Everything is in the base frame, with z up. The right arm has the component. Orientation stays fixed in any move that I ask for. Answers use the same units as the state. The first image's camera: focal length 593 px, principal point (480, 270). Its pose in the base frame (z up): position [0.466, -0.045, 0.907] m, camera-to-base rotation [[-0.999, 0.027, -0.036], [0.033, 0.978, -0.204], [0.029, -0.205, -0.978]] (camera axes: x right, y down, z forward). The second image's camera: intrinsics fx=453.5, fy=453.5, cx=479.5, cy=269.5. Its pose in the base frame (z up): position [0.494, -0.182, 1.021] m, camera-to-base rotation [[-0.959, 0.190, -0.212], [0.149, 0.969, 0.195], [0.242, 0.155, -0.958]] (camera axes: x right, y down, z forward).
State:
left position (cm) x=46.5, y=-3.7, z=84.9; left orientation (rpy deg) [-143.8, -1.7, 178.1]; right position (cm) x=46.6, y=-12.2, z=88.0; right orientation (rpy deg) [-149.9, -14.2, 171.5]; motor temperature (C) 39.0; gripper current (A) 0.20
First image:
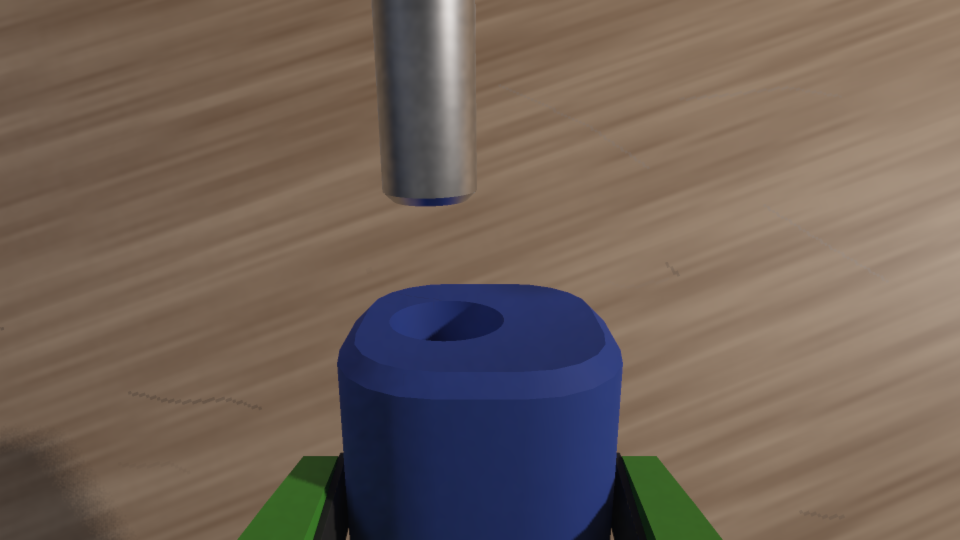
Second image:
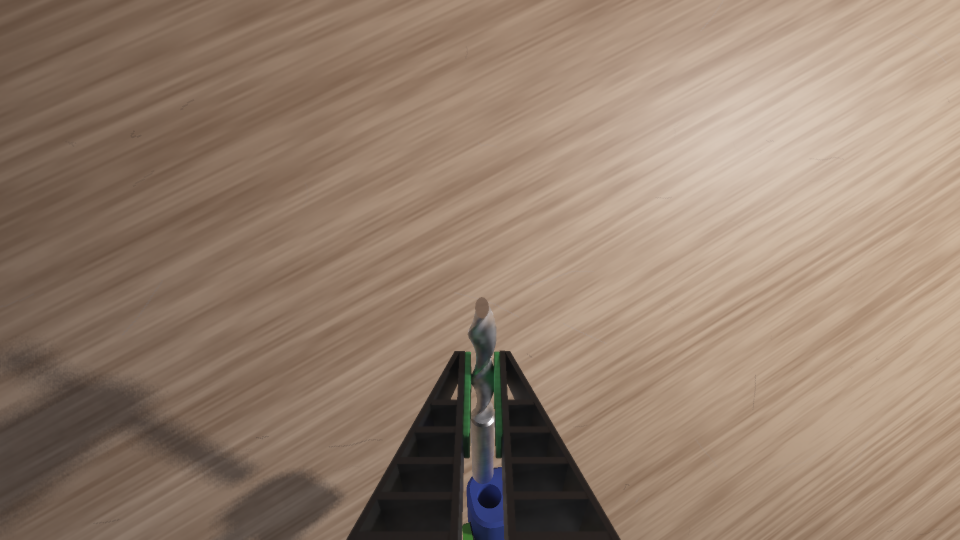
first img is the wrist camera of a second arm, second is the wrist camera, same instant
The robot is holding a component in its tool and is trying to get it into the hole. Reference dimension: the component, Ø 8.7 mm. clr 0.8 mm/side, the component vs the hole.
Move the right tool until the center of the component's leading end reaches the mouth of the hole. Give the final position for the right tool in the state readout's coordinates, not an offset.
x=46.5, y=-11.1, z=87.9

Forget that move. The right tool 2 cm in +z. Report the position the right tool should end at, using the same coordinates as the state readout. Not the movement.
x=46.6, y=-12.2, z=90.0
